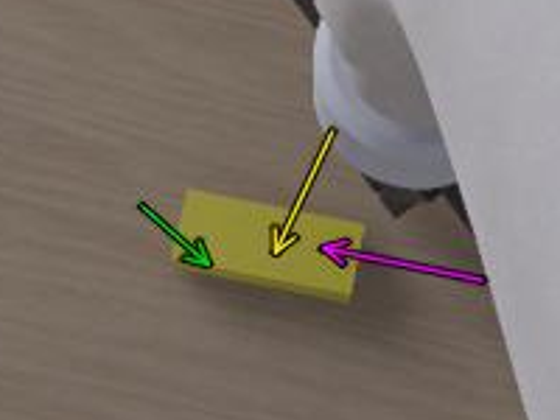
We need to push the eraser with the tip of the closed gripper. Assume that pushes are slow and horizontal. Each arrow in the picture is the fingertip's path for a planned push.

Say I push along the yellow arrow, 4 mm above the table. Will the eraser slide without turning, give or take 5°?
No
